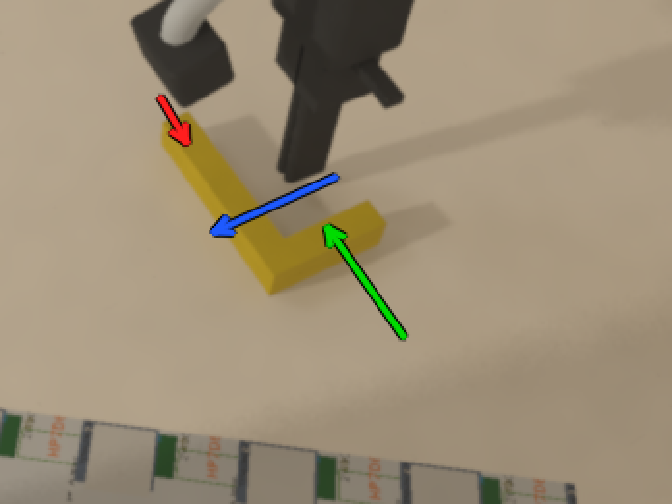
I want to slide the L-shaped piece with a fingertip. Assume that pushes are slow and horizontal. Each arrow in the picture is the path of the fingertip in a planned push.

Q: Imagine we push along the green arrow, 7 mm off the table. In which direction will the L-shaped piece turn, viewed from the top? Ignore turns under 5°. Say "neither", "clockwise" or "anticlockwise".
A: anticlockwise
